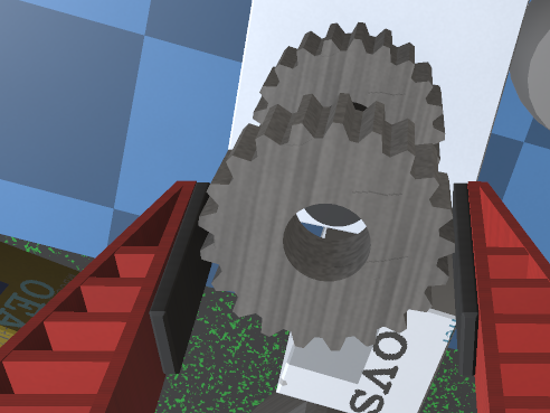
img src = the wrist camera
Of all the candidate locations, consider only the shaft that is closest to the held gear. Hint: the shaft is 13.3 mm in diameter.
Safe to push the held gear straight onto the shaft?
Yes. It's lined up and straight, so guide it straight on.
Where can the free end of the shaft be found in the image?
x=336, y=193
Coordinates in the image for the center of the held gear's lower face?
x=334, y=204
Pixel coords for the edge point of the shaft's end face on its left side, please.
x=299, y=186
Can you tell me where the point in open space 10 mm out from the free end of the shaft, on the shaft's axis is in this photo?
x=331, y=218
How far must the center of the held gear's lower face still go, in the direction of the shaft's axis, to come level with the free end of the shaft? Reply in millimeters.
4 mm
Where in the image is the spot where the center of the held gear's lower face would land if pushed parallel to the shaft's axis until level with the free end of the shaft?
x=336, y=193
